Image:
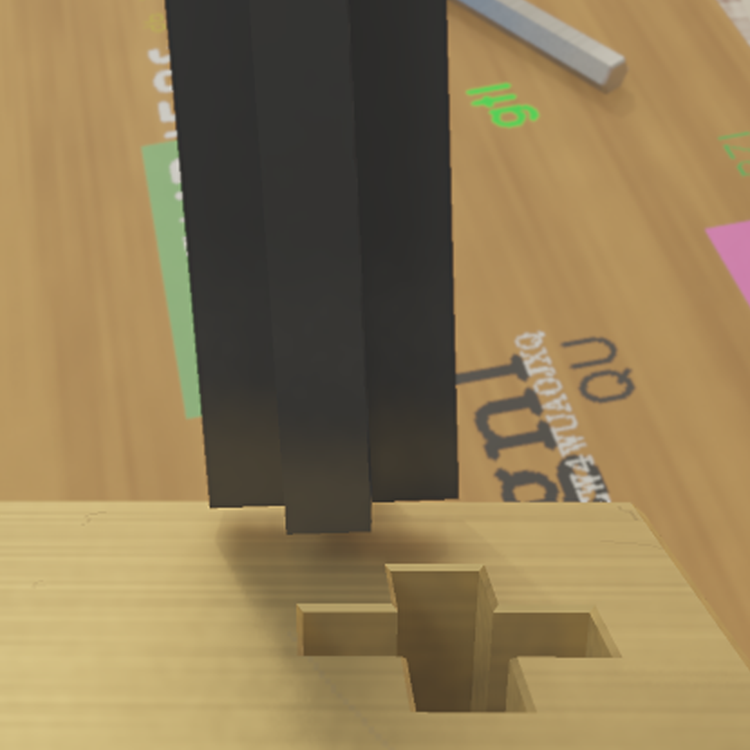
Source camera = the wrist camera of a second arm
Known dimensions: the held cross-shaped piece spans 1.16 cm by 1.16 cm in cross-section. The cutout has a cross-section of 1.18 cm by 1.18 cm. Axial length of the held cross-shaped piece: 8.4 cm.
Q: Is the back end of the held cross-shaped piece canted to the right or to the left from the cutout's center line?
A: left
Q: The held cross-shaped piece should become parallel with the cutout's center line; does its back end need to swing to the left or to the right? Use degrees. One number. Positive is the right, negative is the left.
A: 4
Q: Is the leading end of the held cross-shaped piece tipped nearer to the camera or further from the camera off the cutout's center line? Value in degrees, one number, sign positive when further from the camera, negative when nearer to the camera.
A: -3
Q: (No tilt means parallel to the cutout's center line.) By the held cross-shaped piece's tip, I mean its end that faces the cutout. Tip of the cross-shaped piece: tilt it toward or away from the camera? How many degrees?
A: Away, 3°
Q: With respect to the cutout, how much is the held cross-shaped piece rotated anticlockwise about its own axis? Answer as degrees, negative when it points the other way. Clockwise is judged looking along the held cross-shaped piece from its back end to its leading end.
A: -4
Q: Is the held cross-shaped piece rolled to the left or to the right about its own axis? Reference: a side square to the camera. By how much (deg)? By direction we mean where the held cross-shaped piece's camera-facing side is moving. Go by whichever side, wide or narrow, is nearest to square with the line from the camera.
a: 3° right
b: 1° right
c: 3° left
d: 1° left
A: c
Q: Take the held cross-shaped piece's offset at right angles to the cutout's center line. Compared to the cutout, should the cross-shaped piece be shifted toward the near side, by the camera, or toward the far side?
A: Toward the near side, 10.3 mm.
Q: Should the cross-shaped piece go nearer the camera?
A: Yes
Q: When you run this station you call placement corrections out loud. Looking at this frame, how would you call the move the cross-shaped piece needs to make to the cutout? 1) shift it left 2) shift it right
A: 2
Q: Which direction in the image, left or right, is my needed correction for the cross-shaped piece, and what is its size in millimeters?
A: Right, 5.2 mm
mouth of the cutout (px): (451, 629)
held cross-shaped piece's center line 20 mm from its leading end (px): (309, 50)
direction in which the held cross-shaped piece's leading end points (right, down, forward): [0.08, 0.95, 0.29]
